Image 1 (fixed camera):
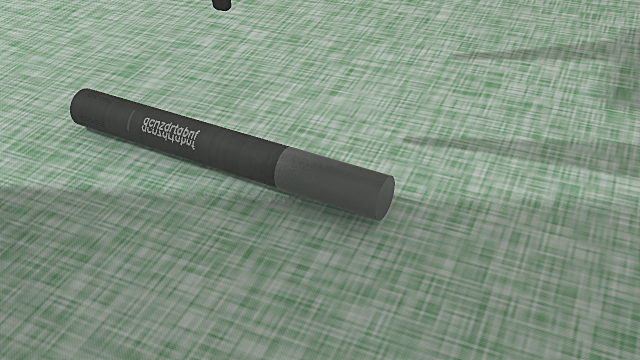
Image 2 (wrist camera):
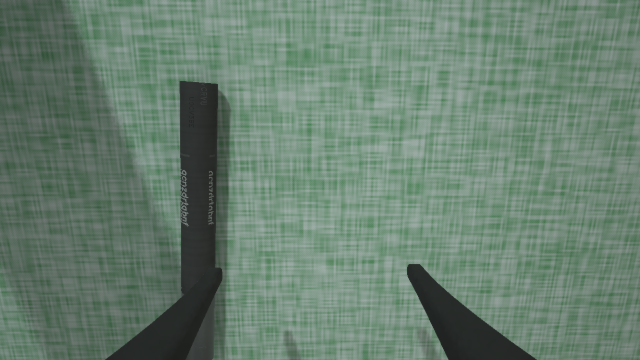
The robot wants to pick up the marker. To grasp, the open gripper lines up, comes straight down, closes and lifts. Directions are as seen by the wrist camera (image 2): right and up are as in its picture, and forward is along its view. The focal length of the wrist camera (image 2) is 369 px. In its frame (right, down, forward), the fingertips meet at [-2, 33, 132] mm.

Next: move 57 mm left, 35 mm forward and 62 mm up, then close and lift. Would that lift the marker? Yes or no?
Yes

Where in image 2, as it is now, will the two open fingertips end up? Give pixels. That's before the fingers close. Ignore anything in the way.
[117, 116] and [263, 114]

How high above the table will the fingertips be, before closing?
6 mm
